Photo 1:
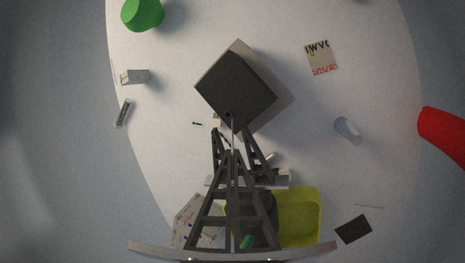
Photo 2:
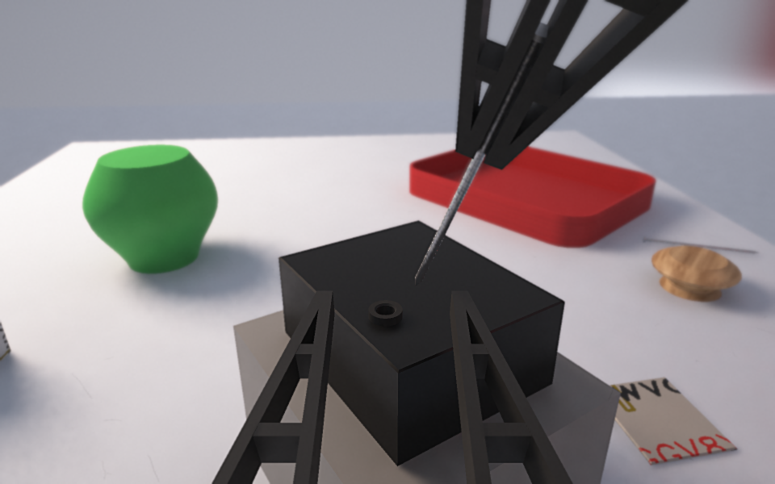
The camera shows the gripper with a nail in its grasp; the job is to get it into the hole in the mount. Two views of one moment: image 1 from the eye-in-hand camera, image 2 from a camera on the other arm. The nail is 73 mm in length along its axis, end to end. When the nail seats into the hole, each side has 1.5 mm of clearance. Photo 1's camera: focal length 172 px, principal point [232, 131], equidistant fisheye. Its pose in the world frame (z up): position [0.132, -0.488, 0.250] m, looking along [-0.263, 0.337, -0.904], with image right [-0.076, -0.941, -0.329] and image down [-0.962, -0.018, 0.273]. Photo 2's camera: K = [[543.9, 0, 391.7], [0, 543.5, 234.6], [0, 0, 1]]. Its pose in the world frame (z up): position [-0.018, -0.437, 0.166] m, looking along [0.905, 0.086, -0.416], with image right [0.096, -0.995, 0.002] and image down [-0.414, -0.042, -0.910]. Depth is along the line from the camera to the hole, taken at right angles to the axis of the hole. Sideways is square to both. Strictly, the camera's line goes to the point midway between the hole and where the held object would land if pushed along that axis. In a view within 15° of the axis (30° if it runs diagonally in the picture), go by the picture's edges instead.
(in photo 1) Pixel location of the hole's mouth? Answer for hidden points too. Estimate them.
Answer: [227, 115]
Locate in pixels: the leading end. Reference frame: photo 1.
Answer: [232, 117]
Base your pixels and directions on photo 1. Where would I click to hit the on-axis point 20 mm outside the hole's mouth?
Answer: [220, 119]
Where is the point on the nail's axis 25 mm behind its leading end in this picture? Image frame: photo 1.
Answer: [232, 134]
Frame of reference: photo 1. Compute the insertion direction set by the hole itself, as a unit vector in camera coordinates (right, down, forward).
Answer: [0.33, -0.27, 0.90]
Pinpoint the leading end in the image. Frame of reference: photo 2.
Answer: [415, 285]
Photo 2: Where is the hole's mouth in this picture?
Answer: [385, 309]
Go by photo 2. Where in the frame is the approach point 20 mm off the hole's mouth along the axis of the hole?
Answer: [385, 239]
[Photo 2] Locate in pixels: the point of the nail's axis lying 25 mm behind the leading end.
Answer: [445, 224]
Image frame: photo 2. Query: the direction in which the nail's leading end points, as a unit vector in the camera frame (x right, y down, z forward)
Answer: [-0.23, 0.60, 0.76]
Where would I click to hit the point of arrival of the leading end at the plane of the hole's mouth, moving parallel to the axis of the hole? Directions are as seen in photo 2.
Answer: [414, 312]
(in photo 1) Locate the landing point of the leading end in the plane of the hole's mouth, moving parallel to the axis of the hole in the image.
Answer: [235, 115]
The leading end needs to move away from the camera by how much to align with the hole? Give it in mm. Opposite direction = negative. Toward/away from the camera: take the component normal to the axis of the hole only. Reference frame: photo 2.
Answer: 1.4
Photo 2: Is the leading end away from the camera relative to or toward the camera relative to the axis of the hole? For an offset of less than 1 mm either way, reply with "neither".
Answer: Toward
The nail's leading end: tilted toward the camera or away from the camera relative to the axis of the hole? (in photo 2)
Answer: Away
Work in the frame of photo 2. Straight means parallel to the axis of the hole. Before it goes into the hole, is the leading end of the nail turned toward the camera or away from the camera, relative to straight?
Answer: away
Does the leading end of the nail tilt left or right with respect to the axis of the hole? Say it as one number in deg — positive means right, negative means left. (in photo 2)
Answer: -14
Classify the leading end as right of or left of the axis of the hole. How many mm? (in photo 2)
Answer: 7.7 mm right
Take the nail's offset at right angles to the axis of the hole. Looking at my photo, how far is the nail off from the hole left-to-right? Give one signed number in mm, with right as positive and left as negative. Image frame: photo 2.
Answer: +7.7 mm
